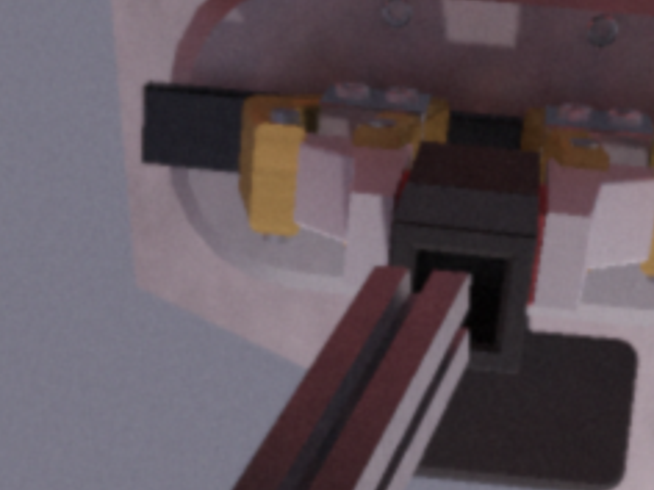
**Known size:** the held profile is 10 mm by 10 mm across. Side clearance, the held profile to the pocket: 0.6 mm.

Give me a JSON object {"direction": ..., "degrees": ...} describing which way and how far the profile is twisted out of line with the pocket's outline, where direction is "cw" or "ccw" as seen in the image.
{"direction": "ccw", "degrees": 4.9}

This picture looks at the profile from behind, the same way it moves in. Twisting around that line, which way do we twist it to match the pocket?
Clockwise.

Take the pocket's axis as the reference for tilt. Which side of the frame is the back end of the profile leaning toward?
Left

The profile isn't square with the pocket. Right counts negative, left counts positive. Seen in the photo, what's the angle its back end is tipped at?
8.5°

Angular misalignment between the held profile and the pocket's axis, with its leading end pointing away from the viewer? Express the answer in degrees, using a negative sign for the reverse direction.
-12.1

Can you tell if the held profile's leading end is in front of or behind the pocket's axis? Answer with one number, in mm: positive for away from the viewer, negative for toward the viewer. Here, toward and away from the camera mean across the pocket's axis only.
-7.6
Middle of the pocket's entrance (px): [456, 299]
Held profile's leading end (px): [421, 313]
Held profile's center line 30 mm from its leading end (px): [338, 462]
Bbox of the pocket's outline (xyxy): [406, 250, 506, 346]
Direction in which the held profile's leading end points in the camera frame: [0.33, -0.58, 0.74]
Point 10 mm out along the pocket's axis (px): [451, 323]
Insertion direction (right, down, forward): [0.16, -0.45, 0.88]
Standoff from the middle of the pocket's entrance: 32.6 mm
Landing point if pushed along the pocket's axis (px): [440, 234]
